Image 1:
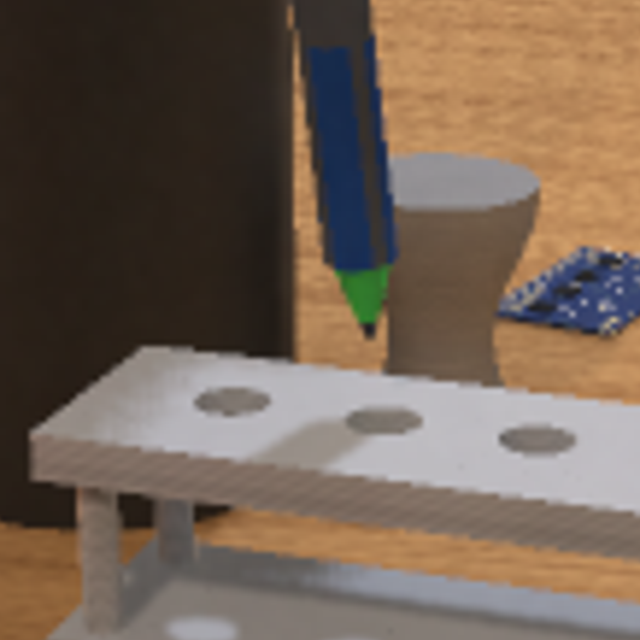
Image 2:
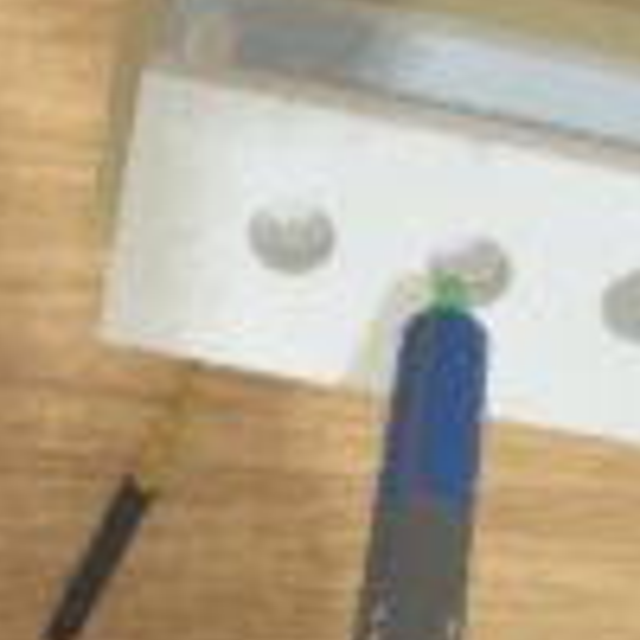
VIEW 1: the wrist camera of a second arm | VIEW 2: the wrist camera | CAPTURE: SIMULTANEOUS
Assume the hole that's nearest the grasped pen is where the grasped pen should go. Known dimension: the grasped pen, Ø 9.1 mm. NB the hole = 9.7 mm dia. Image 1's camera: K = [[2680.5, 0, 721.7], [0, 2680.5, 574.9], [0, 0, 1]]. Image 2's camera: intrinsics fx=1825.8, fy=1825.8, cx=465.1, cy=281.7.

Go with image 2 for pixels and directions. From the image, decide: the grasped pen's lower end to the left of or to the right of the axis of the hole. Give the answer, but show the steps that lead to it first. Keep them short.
Leading end at [452, 281], hole at [469, 272]
Gap along the axis ≈ 9.1 mm
Pushed straight in, it lands at [451, 240]
Its miss has a component of 16.8 px left
Scale that way ≈ 9.14 px/mm
Offset = 16.8 / 9.14 = 1.8 mm
So: left

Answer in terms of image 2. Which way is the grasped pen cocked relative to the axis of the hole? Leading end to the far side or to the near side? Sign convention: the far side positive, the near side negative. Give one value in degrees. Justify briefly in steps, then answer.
If it were straight, the grasped pen would be seen about 30° from end-on
It's seen about 35° from end-on
Its back end leans 35 - 30 = 5° to the far side, so its leading end points to the near side
So: -5

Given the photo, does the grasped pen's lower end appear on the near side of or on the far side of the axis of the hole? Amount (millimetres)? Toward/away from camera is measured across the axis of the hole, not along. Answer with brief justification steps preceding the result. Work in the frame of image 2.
Image 2: leading end at [452, 281], hole at [469, 272]
Image 1: leading end at [370, 339], hole at [383, 420]
Let g be the gap along the axis, d the offset away from image 2's camera, and s the offset to the right in image 2
s ≈ -1.8 mm
In image 2 it looks 0.9 mm out along the axis: 0.49 g + 0.87 d + 0.01 s = 0.9
In image 1 it looks 10.0 mm out along the axis: 0.93 g - 0.36 d - 0.03 s = 10.0
Solving: g = 9.1 mm, d = -4.1 mm
So: near side, 4.1 mm

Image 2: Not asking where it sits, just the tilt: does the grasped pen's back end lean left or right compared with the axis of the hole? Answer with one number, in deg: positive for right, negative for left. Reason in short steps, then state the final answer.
Leading end at [452, 281]
30 mm back along its center line: [429, 467]
If it were straight, that would be at [456, 446]
The difference has a component of 28.5 px left
At about 11.03 px/mm, that's 28.5 / 11.03 = 2.6 mm
Its back end leans asin(2.6 / 30) = 5° that way, so its leading end points right
So: -5
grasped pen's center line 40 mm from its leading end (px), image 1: [333, 24]
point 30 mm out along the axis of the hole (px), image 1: [380, 185]
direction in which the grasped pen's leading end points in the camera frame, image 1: [0.04, 0.87, 0.49]
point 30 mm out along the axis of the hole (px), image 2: [476, 426]
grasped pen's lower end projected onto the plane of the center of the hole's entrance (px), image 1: [371, 408]
